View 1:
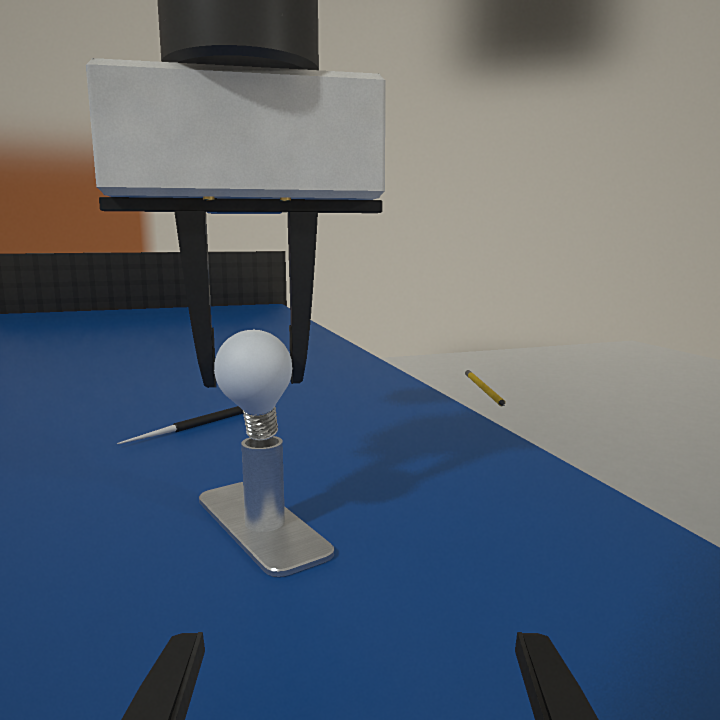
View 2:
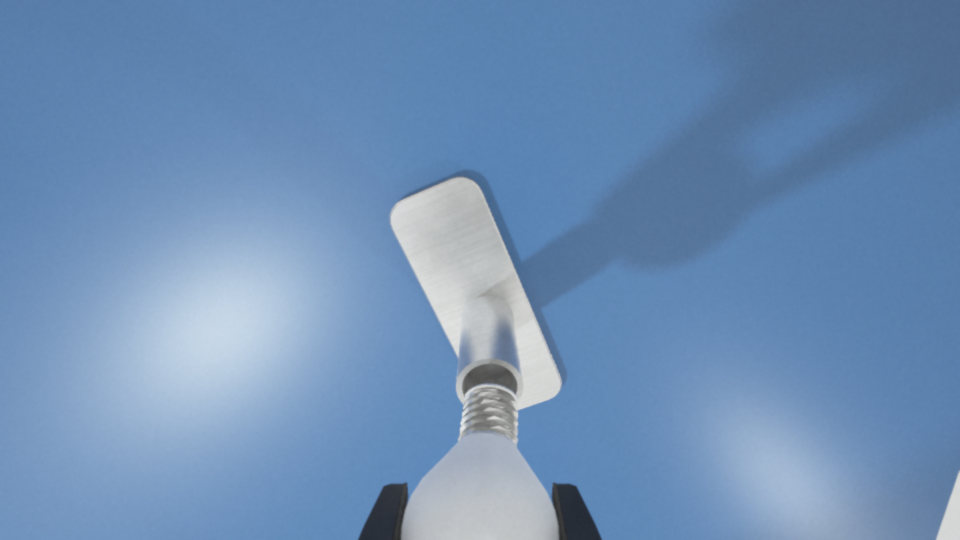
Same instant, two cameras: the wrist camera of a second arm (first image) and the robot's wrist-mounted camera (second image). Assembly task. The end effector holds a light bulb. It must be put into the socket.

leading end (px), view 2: [491, 399]
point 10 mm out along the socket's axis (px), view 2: [490, 407]
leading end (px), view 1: [262, 431]
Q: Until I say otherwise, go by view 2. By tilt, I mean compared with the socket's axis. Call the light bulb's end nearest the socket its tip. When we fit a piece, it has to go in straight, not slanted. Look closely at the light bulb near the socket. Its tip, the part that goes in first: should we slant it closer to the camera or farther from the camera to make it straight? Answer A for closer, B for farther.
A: B
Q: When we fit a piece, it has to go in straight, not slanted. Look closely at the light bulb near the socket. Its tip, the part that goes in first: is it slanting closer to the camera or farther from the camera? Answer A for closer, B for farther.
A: A
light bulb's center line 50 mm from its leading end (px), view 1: [251, 348]
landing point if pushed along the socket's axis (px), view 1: [262, 441]
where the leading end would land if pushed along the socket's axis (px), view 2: [491, 387]
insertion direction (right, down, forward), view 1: [0.00, 0.98, 0.21]
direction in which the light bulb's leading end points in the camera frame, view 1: [0.03, 0.87, 0.50]
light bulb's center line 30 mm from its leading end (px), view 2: [483, 496]
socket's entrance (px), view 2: [489, 387]
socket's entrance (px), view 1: [262, 442]
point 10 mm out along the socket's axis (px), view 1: [261, 424]
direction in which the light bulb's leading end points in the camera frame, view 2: [0.09, -0.63, 0.77]
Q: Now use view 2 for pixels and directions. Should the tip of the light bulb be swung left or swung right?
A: It should be swung left.
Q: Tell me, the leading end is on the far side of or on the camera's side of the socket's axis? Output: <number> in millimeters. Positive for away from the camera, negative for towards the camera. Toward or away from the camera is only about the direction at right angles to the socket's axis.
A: 0.0
